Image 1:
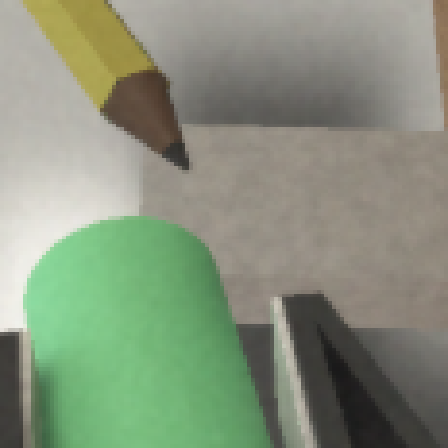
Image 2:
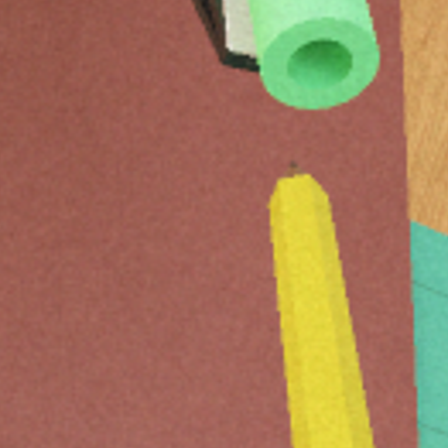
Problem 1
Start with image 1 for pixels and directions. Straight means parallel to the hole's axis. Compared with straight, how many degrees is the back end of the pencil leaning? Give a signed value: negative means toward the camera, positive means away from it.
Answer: -13.2°
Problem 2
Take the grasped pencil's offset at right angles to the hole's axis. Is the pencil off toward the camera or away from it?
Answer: toward
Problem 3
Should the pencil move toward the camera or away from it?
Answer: away
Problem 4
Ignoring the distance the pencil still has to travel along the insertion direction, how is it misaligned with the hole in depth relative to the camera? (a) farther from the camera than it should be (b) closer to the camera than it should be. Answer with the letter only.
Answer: b
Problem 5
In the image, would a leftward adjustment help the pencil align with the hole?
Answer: Yes
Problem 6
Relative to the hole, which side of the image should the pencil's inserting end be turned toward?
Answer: Left
